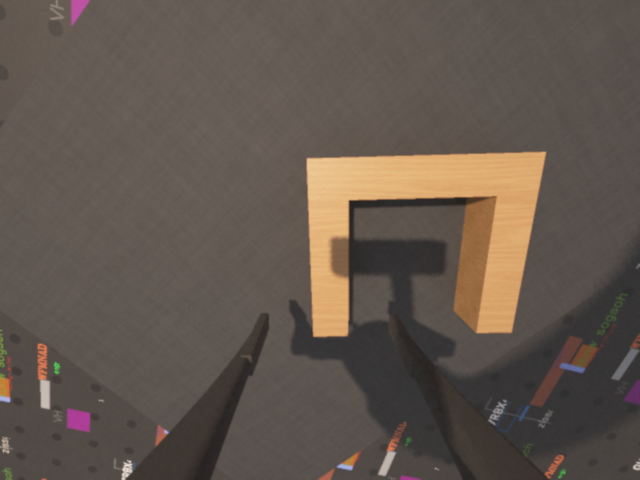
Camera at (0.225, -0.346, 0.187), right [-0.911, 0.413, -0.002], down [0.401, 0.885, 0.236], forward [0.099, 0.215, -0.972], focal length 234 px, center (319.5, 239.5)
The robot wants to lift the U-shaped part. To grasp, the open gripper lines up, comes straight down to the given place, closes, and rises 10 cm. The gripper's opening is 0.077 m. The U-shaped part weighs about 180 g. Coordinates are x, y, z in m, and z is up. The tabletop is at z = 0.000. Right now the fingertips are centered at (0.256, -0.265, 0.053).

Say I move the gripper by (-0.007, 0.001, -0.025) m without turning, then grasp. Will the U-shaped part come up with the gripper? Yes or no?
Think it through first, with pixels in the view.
Open fingertips: (284, 299) and (387, 300)
Their height above the table: 0.028 m
Way in: clear.
The fingers overlap it by 0.004 m from their tips.
Width at the pads: 0.026 m
Once gripped, the pads press on it head-on.
Weight: about 180 g
Center of mass: (411, 229), 0.079 m horizontally from the middle of where it's gripped
The pads can hold that.
Answer: Yes

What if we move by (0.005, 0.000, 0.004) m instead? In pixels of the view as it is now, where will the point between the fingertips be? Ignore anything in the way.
(322, 328)

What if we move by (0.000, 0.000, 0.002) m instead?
(328, 323)

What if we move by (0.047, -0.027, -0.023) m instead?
(254, 297)

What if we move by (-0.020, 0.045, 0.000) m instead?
(382, 364)

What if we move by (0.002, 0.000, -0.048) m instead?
(324, 289)

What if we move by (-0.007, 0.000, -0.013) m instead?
(337, 307)
